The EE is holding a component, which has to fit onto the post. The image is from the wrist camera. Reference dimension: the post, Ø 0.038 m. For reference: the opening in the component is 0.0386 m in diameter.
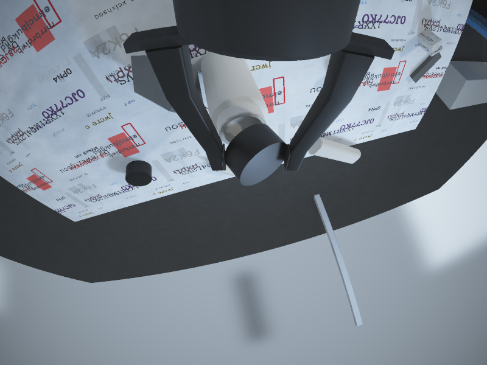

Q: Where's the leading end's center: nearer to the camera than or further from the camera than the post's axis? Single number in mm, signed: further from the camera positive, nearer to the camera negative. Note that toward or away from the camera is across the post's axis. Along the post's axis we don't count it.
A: 0.0

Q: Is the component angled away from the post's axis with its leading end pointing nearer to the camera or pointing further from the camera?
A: Nearer

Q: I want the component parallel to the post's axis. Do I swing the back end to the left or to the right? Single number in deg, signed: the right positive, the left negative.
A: -21

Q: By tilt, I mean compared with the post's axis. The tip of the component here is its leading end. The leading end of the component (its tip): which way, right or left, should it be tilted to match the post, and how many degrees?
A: Right, 21°

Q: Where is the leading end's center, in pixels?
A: [248, 145]

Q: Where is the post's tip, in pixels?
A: [243, 131]

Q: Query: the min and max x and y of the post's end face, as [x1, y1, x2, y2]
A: [220, 113, 266, 146]

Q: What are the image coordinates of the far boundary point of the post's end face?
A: [247, 144]

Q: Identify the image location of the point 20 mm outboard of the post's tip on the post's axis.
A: [249, 150]

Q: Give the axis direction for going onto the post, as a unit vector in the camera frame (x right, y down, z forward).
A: [-0.22, -0.84, 0.49]

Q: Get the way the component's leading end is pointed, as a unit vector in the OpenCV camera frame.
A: [-0.56, -0.72, 0.41]

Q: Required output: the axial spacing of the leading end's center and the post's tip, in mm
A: 15.2 mm

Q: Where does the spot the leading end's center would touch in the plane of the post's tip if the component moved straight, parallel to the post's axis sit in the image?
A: [243, 131]

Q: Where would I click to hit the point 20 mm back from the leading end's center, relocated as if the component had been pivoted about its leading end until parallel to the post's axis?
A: [254, 168]
